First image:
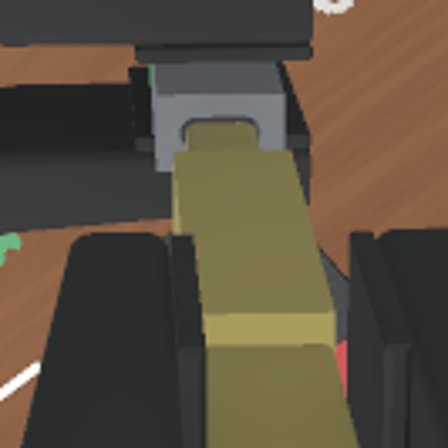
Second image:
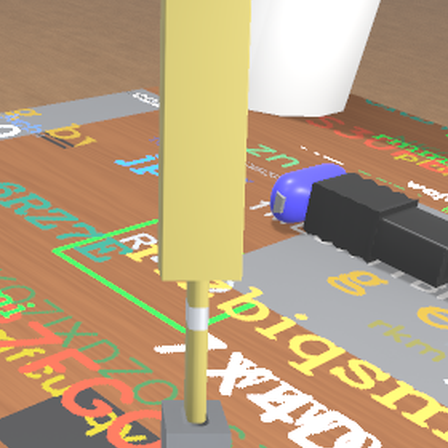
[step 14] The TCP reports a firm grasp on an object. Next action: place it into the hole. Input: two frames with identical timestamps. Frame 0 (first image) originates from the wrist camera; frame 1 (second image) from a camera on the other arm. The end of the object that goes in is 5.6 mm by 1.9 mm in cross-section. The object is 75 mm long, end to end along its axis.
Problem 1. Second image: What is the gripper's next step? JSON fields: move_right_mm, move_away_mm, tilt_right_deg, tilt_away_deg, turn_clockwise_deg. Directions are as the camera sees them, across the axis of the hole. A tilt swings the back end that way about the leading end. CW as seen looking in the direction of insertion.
{"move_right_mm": 0.0, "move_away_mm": 0.0, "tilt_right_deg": 0, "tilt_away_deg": 0, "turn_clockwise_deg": 0}
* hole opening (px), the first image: (220, 132)
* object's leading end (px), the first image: (220, 133)
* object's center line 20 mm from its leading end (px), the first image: (237, 230)
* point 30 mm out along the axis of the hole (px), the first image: (247, 289)
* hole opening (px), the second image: (194, 415)
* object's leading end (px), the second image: (194, 414)
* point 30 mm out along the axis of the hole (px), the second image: (201, 110)
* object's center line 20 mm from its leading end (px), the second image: (199, 216)
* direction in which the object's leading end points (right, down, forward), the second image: [0.00, 0.97, 0.25]
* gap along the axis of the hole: 0.2 mm
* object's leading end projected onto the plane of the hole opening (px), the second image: (194, 415)
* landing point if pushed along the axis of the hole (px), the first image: (220, 132)
